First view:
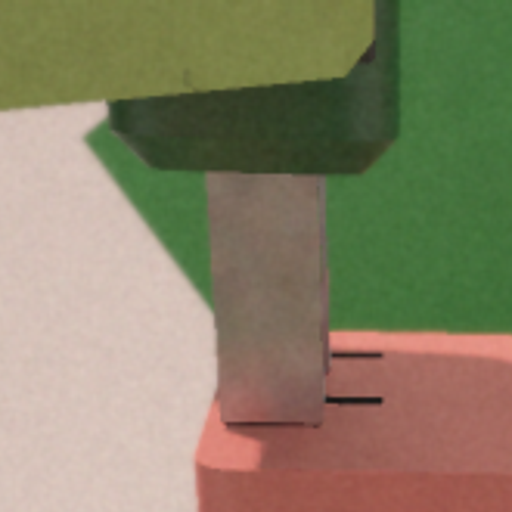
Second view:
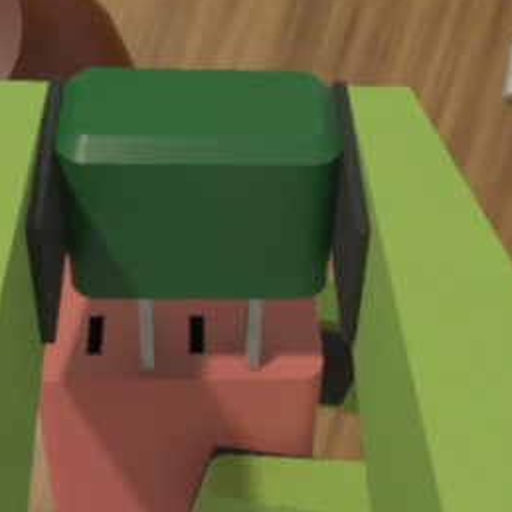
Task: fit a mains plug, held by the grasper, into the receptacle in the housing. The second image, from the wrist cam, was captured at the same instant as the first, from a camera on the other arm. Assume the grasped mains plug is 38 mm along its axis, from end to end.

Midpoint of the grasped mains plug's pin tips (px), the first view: [278, 398]
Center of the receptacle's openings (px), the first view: [333, 376]
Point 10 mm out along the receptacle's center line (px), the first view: [329, 220]
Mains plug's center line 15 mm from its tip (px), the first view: [268, 146]
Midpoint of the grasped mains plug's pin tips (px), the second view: [200, 352]
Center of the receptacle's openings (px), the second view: [146, 334]
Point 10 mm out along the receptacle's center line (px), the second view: [143, 277]
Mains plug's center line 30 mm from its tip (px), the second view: [200, 161]
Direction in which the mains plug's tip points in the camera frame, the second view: [-0.07, 0.72, 0.69]
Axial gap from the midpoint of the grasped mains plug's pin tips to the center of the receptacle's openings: 0.0 cm
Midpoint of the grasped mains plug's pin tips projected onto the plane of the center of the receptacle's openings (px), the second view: [200, 353]
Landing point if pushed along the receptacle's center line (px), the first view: [278, 401]
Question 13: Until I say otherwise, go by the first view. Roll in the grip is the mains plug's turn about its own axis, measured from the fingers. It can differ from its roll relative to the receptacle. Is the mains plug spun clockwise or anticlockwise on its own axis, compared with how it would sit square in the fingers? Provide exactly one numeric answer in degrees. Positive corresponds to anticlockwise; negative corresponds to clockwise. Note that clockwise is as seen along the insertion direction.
0.0
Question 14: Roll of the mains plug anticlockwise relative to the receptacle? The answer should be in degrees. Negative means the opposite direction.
0.0
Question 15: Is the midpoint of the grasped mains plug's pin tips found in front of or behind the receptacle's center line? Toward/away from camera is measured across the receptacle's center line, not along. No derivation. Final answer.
In front
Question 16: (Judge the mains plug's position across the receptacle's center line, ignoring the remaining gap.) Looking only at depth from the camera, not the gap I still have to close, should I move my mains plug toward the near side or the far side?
Toward the far side.
